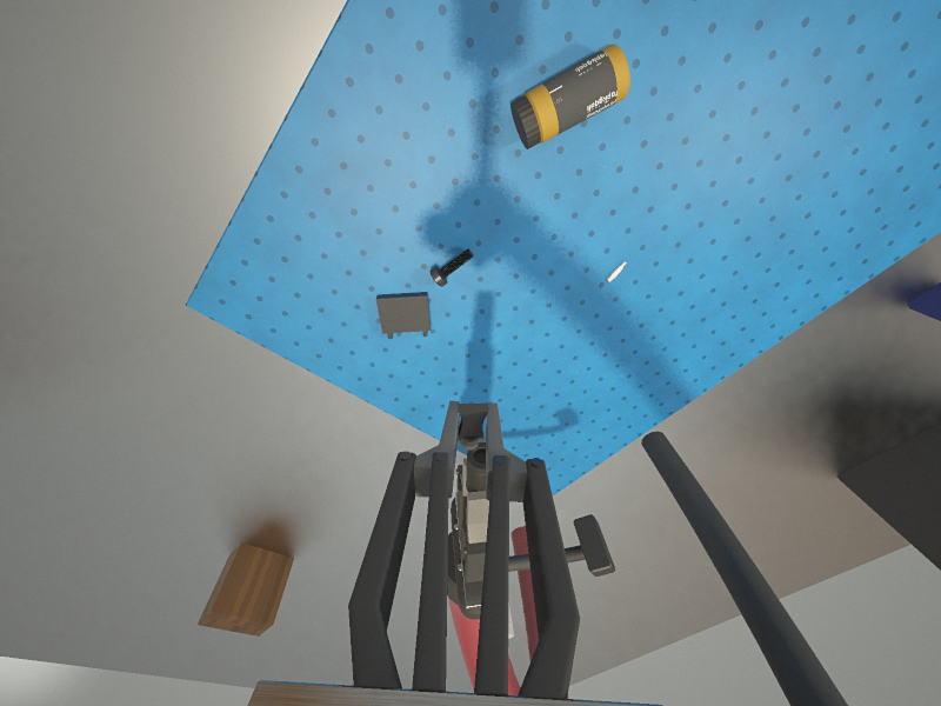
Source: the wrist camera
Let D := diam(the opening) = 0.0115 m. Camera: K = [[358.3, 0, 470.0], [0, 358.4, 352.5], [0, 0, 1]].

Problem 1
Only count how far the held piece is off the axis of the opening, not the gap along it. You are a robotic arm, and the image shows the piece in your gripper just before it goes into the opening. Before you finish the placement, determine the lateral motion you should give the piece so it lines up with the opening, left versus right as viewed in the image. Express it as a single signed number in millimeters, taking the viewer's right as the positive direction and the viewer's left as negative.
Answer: +8.3 mm

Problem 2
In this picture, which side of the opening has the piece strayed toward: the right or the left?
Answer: It has strayed toward the left.

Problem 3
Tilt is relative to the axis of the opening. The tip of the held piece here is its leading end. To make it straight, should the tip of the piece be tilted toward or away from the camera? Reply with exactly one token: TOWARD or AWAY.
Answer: AWAY

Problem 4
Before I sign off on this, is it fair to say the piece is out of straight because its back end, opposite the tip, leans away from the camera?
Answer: Yes

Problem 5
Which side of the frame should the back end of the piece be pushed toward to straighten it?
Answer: Left

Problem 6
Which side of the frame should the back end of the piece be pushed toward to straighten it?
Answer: Left

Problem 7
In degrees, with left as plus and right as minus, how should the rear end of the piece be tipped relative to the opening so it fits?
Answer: +3.4°

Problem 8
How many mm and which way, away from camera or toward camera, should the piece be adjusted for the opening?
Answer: 11.2 mm away from the camera.
